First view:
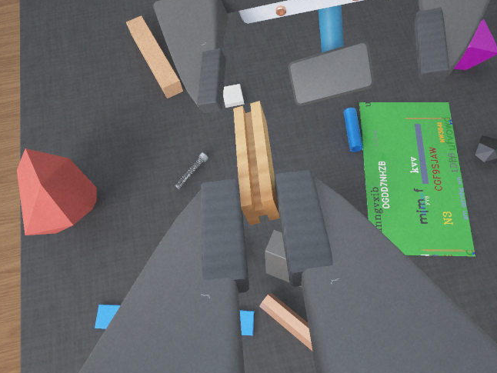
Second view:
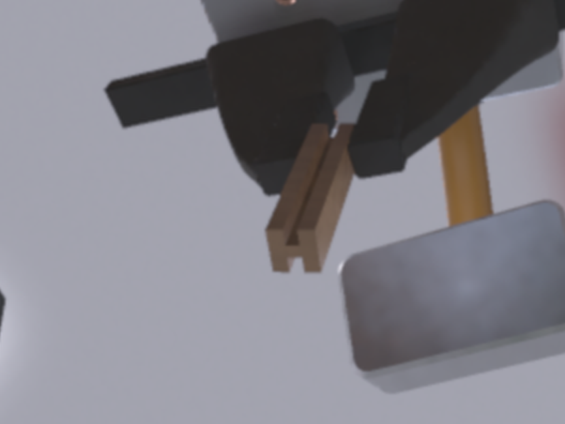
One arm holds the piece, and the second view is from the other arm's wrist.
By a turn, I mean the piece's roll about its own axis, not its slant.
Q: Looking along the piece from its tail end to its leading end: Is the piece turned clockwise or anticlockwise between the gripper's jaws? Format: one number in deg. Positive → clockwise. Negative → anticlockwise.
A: -11
